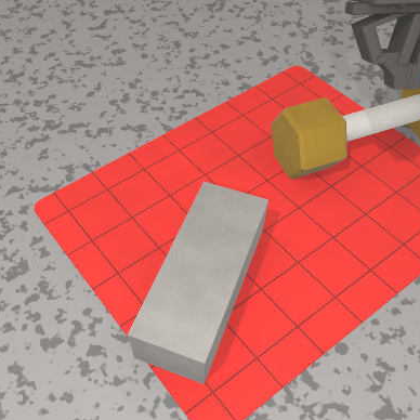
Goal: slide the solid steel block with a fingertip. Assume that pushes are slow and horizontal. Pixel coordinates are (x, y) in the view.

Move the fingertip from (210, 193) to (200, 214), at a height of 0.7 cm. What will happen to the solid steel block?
It slides along with almost no turn.
